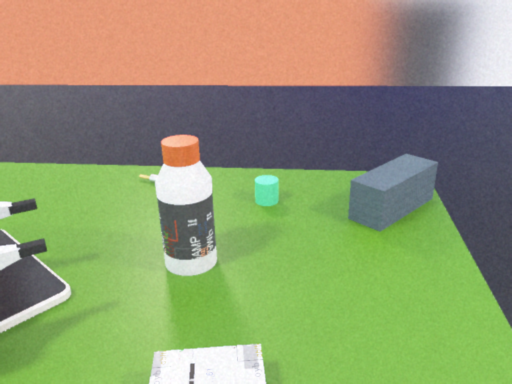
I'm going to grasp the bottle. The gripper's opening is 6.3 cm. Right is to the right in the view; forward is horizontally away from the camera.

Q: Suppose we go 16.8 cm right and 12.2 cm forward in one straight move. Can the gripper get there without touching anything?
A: No.
